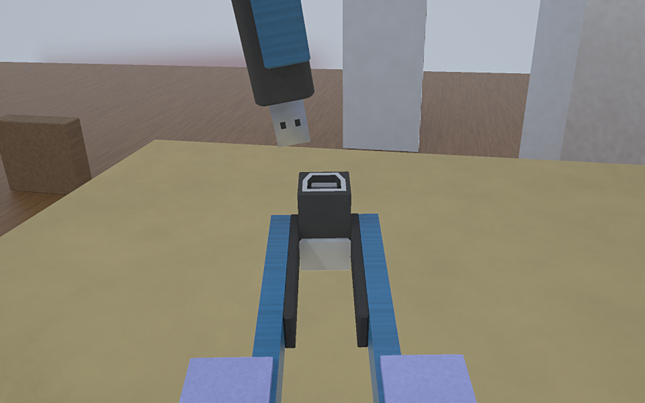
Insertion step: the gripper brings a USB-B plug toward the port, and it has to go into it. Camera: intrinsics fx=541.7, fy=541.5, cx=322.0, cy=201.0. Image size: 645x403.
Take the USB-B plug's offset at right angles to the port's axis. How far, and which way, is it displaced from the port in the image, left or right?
7 mm left

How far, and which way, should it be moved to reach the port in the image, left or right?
7 mm right

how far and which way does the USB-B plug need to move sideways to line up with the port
7 mm right

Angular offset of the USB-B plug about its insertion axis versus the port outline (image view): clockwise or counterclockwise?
counterclockwise

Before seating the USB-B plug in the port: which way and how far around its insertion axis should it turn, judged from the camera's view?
clockwise 6°

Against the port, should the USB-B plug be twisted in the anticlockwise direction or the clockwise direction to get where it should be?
clockwise

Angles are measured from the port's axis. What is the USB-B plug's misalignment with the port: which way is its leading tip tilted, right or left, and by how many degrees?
Right, 8 degrees

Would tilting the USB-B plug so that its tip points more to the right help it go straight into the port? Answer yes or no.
no

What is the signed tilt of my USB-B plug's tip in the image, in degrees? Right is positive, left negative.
8°

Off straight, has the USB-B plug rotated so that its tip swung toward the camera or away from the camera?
Away from the camera

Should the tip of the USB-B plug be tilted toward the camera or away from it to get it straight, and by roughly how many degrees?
Toward the camera, 4°

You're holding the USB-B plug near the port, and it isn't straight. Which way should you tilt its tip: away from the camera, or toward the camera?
toward

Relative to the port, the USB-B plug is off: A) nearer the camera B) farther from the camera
B

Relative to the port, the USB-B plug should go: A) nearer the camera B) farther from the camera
A
